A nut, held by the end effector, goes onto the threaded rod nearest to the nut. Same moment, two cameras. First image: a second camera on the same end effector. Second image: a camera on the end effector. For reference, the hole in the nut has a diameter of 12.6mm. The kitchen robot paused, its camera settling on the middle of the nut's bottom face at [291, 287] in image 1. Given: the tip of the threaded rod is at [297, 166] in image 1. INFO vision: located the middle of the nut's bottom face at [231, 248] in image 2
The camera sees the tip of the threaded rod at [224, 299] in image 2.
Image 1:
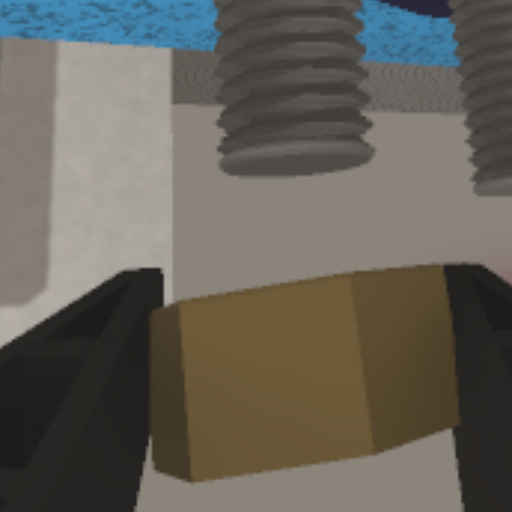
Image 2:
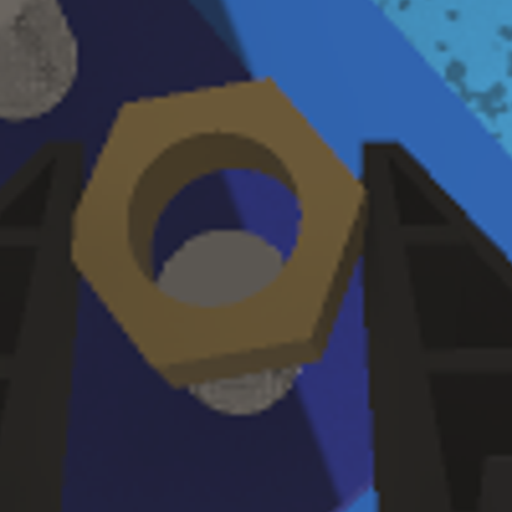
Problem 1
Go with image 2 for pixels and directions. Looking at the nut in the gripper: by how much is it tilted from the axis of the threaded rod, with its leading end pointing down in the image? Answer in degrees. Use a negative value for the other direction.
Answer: 0
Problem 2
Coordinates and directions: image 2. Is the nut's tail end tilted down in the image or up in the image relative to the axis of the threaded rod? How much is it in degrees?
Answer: 0 deg
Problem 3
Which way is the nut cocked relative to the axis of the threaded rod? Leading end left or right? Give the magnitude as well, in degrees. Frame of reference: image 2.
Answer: right, 4 deg
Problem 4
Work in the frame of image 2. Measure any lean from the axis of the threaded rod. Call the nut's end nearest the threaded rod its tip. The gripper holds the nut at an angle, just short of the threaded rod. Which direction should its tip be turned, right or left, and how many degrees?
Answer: Left, 4 degrees
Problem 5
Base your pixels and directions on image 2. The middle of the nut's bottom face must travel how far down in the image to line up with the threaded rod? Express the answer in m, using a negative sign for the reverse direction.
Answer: 0.0023
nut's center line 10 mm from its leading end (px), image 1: [309, 443]
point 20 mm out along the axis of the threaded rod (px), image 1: [315, 477]
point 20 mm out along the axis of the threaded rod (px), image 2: [207, 243]
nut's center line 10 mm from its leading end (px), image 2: [214, 217]
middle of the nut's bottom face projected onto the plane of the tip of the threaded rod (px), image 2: [237, 271]
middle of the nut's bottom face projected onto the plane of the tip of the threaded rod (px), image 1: [285, 171]
